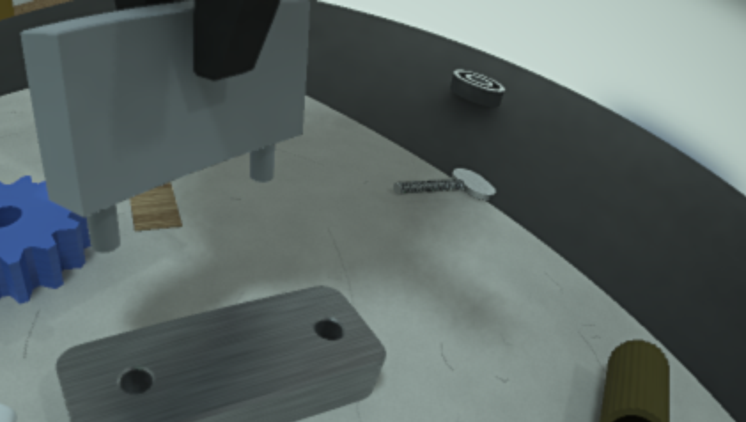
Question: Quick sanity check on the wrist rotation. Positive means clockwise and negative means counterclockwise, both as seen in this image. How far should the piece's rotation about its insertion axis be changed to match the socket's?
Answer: 22.6°
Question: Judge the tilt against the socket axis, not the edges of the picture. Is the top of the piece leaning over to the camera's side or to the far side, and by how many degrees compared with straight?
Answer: To the far side, 5.0 degrees.
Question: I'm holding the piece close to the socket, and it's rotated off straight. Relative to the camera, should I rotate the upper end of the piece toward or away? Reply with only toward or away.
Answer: toward
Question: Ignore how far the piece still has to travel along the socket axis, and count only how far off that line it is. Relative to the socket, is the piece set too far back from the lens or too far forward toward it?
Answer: Too far back from the lens, 23 mm.
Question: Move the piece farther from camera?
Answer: No
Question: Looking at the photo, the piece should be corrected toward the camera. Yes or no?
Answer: Yes
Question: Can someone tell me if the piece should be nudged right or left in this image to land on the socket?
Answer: It should be nudged right.
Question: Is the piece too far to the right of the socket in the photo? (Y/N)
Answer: N
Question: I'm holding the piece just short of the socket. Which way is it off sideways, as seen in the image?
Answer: Left.
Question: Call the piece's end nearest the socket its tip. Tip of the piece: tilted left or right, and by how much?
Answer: Right by 2.4°
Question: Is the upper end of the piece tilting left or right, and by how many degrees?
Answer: Left, 2.4 degrees
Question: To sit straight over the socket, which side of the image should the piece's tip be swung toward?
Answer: Left
